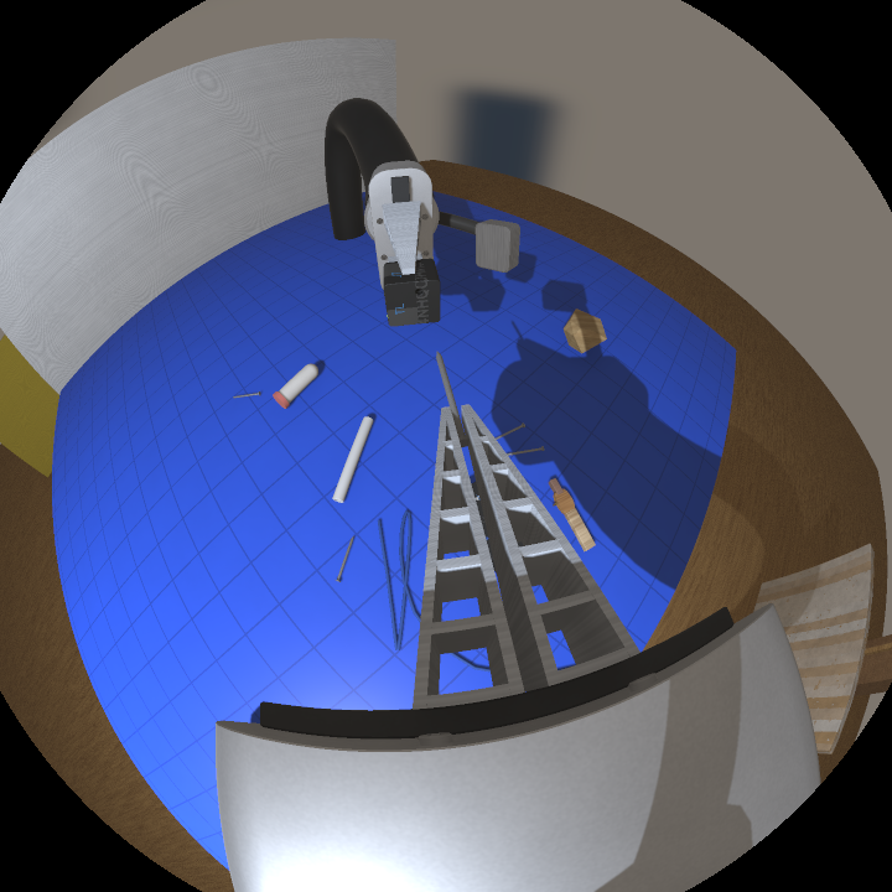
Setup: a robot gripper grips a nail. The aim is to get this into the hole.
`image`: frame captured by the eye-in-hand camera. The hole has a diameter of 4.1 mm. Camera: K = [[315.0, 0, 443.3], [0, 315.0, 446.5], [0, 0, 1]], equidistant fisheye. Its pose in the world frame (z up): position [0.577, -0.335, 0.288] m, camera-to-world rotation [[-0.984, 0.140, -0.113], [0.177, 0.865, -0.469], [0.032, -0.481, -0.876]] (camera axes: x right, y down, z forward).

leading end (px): (437, 351)
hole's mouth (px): (419, 291)
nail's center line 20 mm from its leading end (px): (447, 386)
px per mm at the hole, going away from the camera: 1.5
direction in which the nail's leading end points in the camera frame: [-0.20, -0.85, 0.49]
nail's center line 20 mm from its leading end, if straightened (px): (444, 386)
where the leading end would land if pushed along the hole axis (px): (425, 289)
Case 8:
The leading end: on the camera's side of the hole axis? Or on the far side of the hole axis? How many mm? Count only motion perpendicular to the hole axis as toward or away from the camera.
0.9 mm to the camera's side
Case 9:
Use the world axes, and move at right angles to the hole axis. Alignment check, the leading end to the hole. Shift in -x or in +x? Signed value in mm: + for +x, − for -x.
3.3
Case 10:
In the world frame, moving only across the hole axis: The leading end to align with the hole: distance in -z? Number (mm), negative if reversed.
1.4
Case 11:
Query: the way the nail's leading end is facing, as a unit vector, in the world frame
[0.03, -1.00, -0.02]
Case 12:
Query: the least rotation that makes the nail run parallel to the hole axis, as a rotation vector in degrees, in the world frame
[1, 0, -4]
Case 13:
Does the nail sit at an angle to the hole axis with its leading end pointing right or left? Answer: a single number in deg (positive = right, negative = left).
-3.8
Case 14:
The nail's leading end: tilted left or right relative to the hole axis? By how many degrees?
3.8 degrees left
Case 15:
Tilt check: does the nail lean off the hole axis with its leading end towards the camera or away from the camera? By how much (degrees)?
1.2 degrees towards
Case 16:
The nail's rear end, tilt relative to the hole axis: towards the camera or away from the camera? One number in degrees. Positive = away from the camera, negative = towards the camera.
1.2
